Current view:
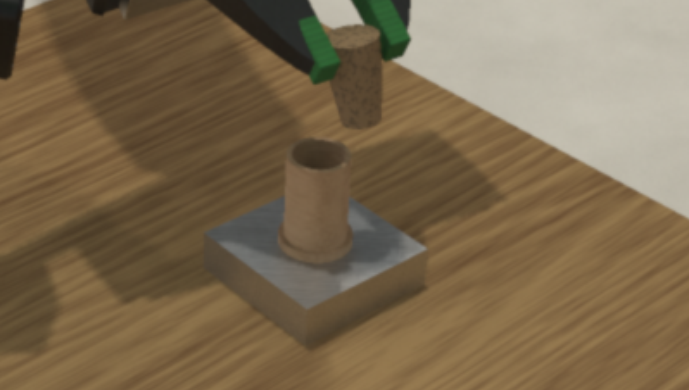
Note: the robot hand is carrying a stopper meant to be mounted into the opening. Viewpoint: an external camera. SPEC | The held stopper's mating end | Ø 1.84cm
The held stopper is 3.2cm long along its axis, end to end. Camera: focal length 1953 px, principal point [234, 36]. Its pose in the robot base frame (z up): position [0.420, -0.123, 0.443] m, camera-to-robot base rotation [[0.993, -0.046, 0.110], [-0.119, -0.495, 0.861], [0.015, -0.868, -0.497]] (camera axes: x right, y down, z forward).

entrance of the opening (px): [318, 154]
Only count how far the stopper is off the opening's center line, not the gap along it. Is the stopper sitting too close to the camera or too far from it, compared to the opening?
Too far
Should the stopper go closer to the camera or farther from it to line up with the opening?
Closer
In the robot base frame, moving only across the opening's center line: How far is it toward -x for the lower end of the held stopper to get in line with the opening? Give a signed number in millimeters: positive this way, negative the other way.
15.3
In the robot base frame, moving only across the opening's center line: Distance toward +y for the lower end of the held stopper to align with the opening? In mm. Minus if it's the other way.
-4.7
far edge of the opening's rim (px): [319, 139]
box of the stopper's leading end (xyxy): [341, 111, 381, 129]
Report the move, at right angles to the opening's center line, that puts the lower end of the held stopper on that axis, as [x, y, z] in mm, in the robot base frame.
[-15.3, -4.7, 0.0]
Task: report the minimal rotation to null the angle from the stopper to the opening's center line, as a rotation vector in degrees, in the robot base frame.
[7, 8, 0]
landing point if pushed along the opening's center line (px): [360, 144]
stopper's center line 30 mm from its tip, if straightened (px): [365, 45]
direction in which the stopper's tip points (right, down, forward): [0.14, 0.91, 0.39]
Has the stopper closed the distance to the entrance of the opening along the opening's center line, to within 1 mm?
no
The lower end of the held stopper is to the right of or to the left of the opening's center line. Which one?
right
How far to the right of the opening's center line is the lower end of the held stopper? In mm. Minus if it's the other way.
14.1
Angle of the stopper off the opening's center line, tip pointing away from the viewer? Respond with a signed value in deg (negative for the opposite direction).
-6
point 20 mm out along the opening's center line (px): [321, 105]
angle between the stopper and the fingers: 49°
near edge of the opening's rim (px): [317, 169]
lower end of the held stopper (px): [361, 120]
